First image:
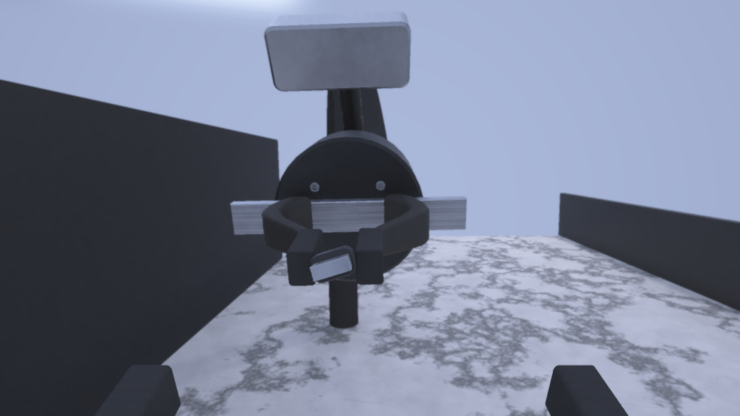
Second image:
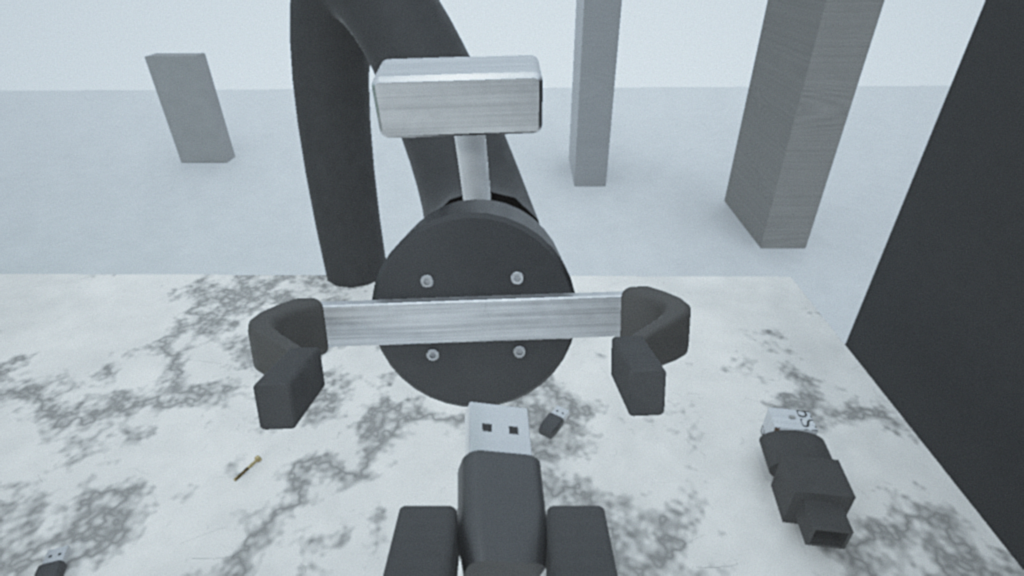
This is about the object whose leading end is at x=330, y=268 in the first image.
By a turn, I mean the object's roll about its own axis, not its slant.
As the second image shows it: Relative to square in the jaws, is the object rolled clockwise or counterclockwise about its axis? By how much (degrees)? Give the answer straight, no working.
16° clockwise
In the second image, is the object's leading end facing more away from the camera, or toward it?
away
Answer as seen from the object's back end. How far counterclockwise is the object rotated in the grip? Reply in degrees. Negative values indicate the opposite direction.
-16
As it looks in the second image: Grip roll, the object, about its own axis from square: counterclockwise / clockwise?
clockwise
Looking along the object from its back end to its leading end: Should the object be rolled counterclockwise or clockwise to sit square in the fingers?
counterclockwise
